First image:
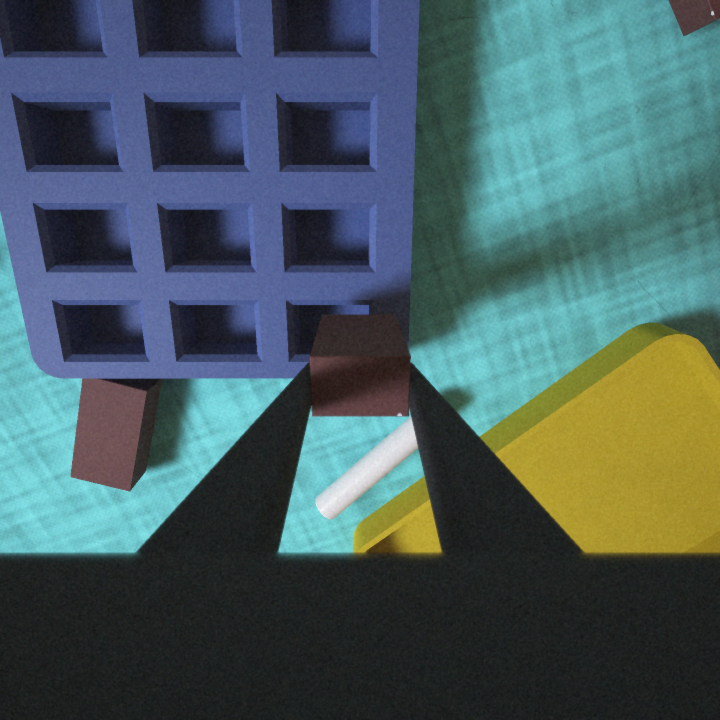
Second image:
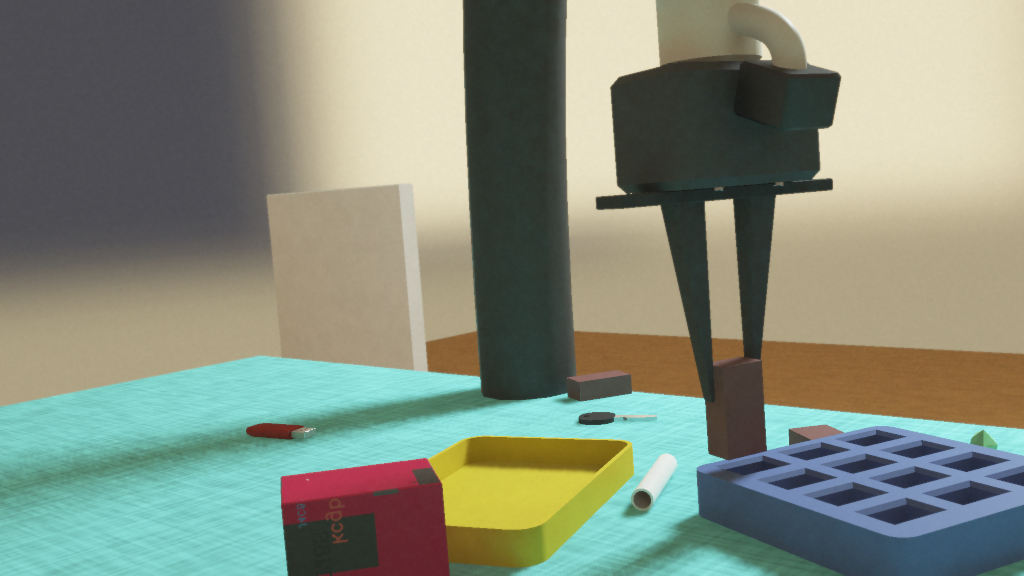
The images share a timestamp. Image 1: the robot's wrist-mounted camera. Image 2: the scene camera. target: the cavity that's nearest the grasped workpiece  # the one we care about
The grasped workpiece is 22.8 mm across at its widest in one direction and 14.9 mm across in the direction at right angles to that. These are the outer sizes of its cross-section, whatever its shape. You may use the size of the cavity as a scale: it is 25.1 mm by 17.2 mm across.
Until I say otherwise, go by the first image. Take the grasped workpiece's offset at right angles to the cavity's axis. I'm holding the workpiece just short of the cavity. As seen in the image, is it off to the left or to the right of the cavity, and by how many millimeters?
To the right, 9.1 mm
